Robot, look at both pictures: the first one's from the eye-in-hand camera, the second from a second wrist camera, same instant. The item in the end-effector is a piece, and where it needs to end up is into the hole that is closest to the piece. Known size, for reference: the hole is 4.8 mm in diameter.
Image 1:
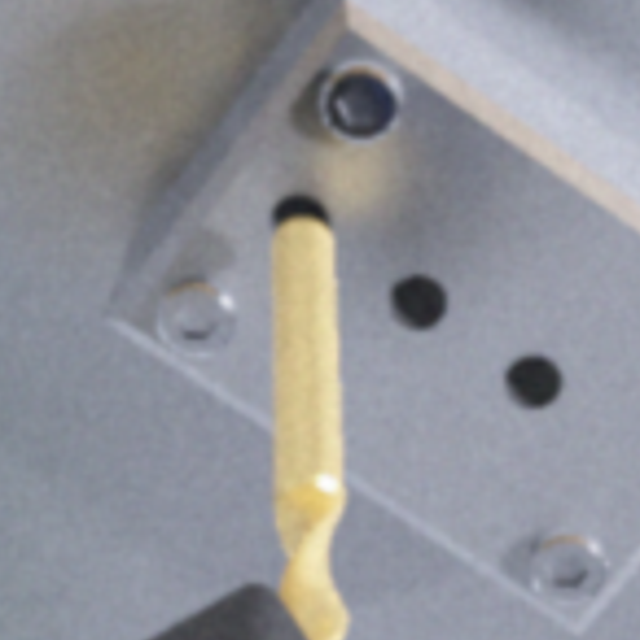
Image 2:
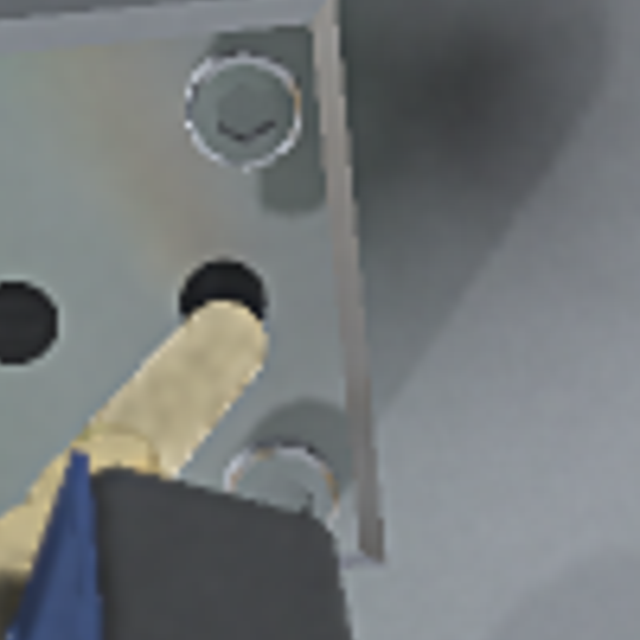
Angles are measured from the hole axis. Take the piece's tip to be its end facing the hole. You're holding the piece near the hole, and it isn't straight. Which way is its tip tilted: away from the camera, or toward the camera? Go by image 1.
toward

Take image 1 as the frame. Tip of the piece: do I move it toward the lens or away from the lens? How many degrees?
Away from the lens, 14°

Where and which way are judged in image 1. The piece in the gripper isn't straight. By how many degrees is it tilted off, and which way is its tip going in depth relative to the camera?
14°, tip toward the camera

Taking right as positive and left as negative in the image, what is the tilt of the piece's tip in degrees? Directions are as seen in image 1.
-5°
